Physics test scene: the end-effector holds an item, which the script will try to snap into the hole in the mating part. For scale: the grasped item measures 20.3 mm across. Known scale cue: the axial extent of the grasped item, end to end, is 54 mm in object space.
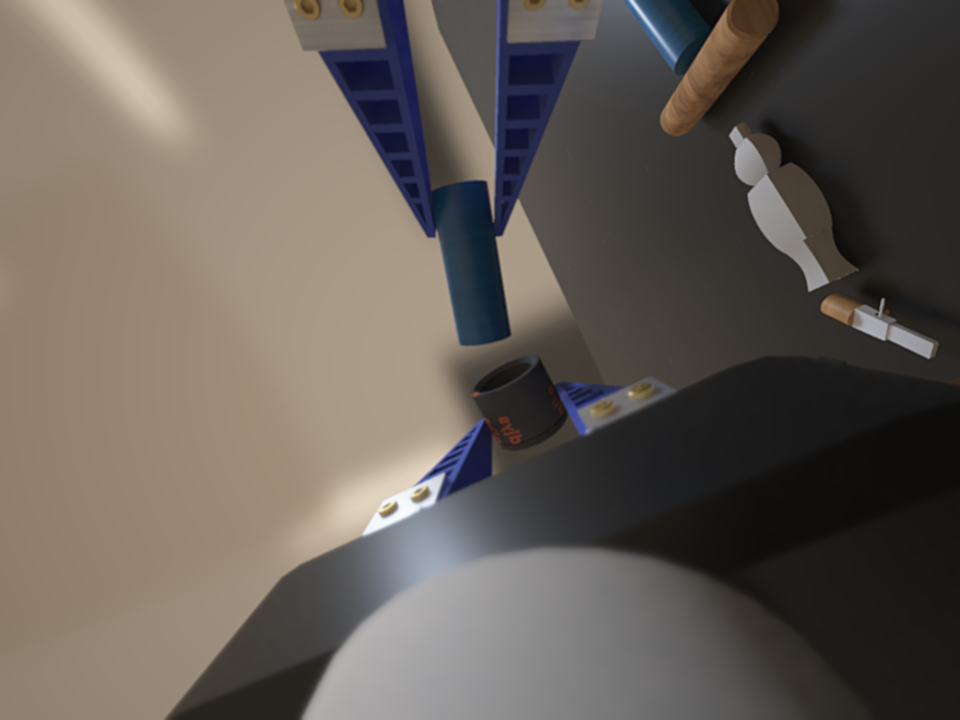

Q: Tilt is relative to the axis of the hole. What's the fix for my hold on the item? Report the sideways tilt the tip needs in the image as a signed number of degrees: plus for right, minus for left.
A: 18.1°
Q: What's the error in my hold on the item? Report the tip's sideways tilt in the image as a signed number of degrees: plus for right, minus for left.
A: -18.1°
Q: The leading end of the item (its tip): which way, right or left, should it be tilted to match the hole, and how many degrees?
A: Right, 18.1°
